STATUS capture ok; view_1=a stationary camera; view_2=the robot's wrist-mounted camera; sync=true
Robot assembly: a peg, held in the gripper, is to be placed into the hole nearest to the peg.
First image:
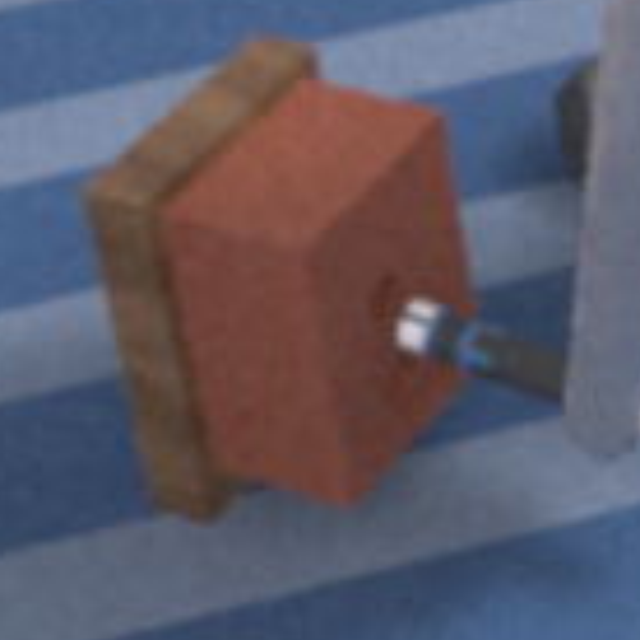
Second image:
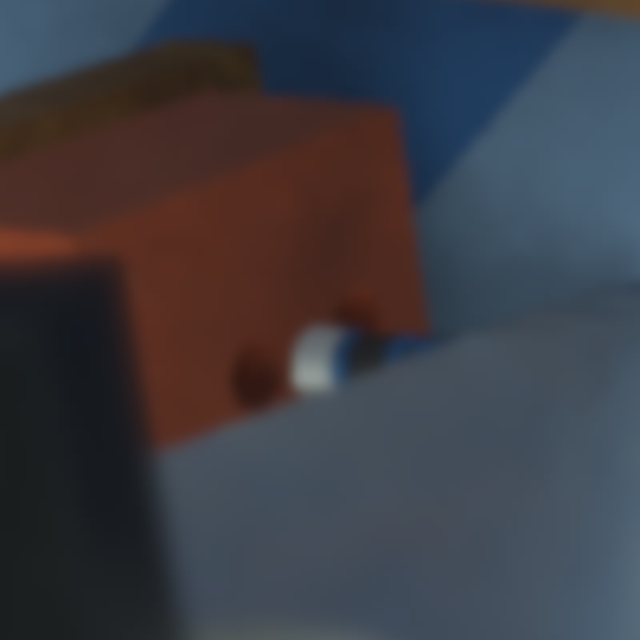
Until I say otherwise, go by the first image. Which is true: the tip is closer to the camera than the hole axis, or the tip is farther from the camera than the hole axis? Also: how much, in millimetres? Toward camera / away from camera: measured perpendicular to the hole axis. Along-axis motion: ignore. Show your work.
The first image: tip at (412,324), hole at (385,297)
The second image: tip at (314,362), hole at (257,376)
Let g be the gap along the axis, d the offset away from the first image's camera, and s the offset downward in the first image
s ≈ 2.2 mm
In the first image it looks 4.0 mm out along the axis: 0.85 g + 0.52 d = 4.0
In the second image it looks -1.7 mm across the axis (down is positive): -0.95 d + 0.31 s = -1.7
Solving: g = 3.2 mm, d = 2.5 mm
Answer: 2.5 mm farther

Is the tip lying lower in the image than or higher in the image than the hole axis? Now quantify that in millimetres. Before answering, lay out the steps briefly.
Tip at (412,324), hole at (385,297)
Gap along the axis ≈ 3.2 mm
Pushed straight in, it lands at (390,318)
Its miss has a component of 18.2 px down in the image
Scale that way ≈ 8.4 px/mm
Offset = 18.2 / 8.4 = 2.2 mm
Answer: 2.2 mm lower

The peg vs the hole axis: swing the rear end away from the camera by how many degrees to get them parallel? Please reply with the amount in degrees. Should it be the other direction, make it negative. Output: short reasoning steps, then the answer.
If it were straight, the peg would be seen about 59° from end-on
It's seen about 63° from end-on
Its rear end leans 63 - 59 = 4° farther from the camera, so its tip points closer to the camera
Answer: -4
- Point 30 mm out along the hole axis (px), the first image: (595,355)
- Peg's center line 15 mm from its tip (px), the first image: (516,362)
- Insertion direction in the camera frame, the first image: [-0.88, -0.14, 0.45]
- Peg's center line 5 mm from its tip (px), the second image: (367,366)
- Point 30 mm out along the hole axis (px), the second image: (569,417)
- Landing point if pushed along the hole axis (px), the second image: (283,358)
